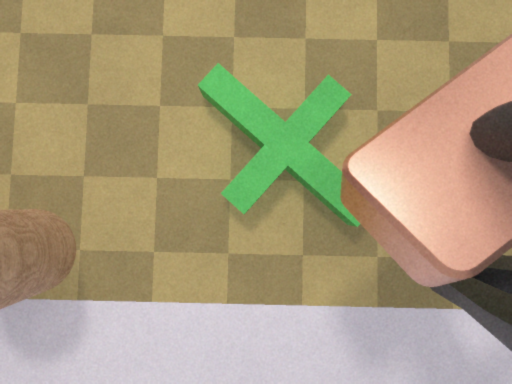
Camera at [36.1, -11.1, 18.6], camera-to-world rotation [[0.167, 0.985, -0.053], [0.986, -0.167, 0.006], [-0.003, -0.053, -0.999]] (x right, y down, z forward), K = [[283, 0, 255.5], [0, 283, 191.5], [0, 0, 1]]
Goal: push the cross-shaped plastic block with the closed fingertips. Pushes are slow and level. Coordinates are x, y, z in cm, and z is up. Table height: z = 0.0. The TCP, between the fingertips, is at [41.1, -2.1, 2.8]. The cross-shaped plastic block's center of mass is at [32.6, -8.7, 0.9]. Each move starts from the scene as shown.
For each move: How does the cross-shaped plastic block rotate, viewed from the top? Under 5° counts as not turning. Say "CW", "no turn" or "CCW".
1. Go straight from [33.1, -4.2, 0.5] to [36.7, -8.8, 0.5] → CW
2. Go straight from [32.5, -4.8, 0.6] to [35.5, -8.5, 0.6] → CW
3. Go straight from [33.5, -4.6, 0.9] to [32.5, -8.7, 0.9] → no turn
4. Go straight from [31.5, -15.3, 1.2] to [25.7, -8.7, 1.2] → CW
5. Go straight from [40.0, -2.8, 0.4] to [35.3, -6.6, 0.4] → no turn
